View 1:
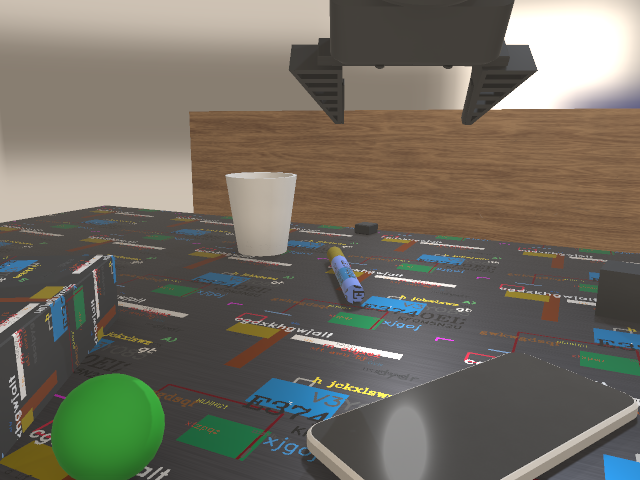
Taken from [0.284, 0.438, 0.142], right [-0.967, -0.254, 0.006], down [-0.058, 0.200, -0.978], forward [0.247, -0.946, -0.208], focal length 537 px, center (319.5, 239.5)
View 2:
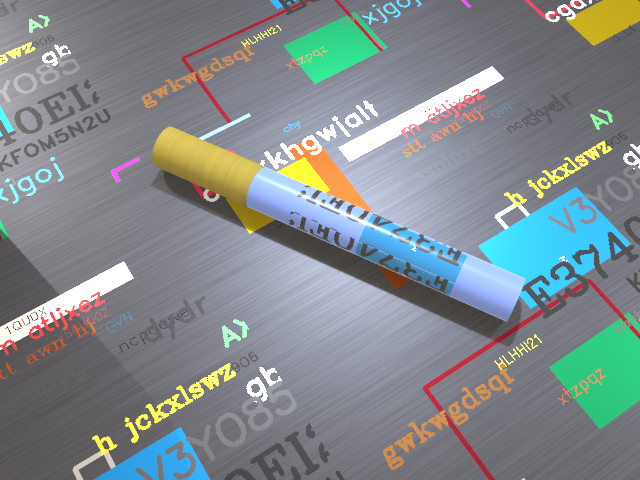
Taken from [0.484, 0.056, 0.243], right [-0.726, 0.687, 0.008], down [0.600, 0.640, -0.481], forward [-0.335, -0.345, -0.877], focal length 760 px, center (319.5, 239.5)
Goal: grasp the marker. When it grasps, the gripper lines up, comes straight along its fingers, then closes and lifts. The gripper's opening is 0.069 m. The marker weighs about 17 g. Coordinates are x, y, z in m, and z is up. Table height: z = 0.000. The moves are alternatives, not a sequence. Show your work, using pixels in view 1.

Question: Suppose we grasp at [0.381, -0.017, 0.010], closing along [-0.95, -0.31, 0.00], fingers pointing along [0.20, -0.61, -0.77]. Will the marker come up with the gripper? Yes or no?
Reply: Open fingertips: [305, 276] and [381, 276]
Their height above the table: 0.010 m
Way in: clear.
The fingers overlap it by 0.011 m from their tips.
Width at the pads: 0.015 m
Once gripped, the pads press on it head-on.
Weight: about 17 g
Center of mass: [343, 271]
The pads can hold that.
Answer: Yes

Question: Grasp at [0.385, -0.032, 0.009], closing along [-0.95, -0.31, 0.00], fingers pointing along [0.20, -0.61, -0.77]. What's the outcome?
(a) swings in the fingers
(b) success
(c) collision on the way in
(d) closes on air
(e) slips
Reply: Open fingertips: [305, 272] and [380, 271]
Their height above the table: 0.009 m
Way in: clear.
The fingers overlap it by 0.011 m from their tips.
Width at the pads: 0.015 m
Once gripped, the pads press on it head-on.
Weight: about 17 g
Center of mass: [343, 271]
The pads can hold that.
Answer: b

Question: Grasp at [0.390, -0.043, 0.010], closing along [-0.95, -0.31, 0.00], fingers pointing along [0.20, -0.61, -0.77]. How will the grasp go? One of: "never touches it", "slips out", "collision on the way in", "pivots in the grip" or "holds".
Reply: Open fingertips: [303, 268] and [376, 268]
Their height above the table: 0.010 m
Way in: clear.
The fingers overlap it by 0.011 m from their tips.
Width at the pads: 0.015 m
Once gripped, the pads press on it head-on.
Weight: about 17 g
Center of mass: [343, 271]
The pads can hold that.
Answer: holds

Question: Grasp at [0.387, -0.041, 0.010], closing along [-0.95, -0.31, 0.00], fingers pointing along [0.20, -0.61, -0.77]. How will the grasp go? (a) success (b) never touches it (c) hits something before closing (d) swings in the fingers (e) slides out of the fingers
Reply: Open fingertips: [306, 269] and [379, 268]
Their height above the table: 0.010 m
Way in: clear.
The fingers overlap it by 0.010 m from their tips.
Width at the pads: 0.015 m
Once gripped, the pads press on it about 5° from head-on.
Weight: about 17 g
Center of mass: [343, 271]
The pads can hold that.
Answer: a

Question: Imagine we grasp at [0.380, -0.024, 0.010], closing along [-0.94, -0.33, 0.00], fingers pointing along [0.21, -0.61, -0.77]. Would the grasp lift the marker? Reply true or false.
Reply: Open fingertips: [308, 274] and [383, 273]
Their height above the table: 0.010 m
Way in: clear.
The fingers overlap it by 0.010 m from their tips.
Width at the pads: 0.015 m
Once gripped, the pads press on it about 5° from head-on.
Weight: about 17 g
Center of mass: [343, 271]
The pads can hold that.
Answer: true

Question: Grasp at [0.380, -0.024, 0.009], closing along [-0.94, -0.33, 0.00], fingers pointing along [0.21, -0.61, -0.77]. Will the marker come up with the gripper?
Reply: Open fingertips: [308, 275] and [383, 274]
Their height above the table: 0.009 m
Way in: clear.
The fingers overlap it by 0.011 m from their tips.
Width at the pads: 0.015 m
Once gripped, the pads press on it head-on.
Weight: about 17 g
Center of mass: [343, 271]
The pads can hold that.
Answer: Yes
